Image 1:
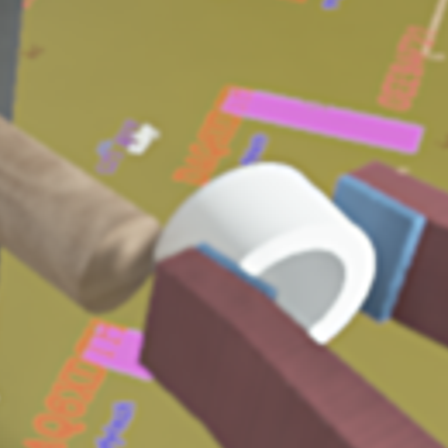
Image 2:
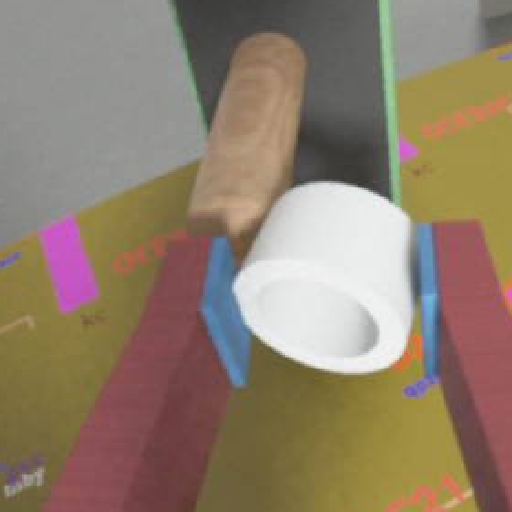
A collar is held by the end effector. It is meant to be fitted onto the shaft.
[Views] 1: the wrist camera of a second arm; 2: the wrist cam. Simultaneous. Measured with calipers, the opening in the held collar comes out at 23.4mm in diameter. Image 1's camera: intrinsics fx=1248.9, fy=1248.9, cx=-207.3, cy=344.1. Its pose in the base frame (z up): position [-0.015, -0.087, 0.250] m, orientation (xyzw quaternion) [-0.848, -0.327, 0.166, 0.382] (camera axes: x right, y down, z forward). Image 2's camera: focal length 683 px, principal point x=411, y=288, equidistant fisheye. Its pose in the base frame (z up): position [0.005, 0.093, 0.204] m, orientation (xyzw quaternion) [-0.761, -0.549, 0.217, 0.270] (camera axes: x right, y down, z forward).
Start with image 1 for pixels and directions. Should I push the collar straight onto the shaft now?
Not yet. Swing the collar's rear end 11.6 degrees toward the top of the picture and 11.4 degrees away from the viewer, pivoting on its leading end. Move the collar 1.5 cm toward the bottom of the picture and 1.8 cm toward the viewer. Then push it straight on.
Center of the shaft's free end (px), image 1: x=121, y=267
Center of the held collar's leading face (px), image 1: x=231, y=239
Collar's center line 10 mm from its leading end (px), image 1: x=260, y=270
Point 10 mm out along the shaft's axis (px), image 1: x=160, y=295
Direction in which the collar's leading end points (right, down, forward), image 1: [-0.27, -0.64, 0.72]
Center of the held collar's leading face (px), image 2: x=347, y=244
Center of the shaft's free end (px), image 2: x=233, y=233
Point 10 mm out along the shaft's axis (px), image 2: x=227, y=270
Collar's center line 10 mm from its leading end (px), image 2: x=332, y=283
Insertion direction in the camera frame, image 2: [-0.05, -0.76, 0.65]
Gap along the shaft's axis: 0.5 cm
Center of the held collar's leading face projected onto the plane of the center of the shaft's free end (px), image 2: x=348, y=228
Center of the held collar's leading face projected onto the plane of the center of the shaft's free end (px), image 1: x=213, y=227

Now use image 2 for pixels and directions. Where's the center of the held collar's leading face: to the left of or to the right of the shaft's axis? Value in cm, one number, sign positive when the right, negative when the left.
+2.3

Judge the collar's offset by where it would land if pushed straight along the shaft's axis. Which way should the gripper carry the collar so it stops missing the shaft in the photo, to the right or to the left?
It should carry it to the left.
